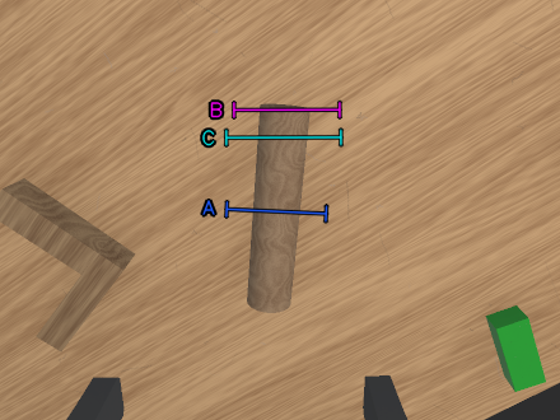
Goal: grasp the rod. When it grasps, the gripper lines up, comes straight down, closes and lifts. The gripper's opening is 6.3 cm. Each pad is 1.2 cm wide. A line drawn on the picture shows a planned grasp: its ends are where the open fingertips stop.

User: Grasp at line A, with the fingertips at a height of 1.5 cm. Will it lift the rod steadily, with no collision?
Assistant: Yes
